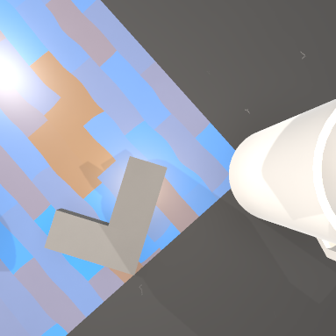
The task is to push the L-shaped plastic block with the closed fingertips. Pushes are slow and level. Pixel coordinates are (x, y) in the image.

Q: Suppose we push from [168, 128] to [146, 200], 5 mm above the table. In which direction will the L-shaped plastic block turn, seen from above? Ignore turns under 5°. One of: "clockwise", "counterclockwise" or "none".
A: clockwise

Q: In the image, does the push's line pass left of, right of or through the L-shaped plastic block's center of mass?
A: Right of it

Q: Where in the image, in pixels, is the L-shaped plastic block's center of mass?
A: [114, 221]

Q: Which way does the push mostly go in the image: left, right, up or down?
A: down
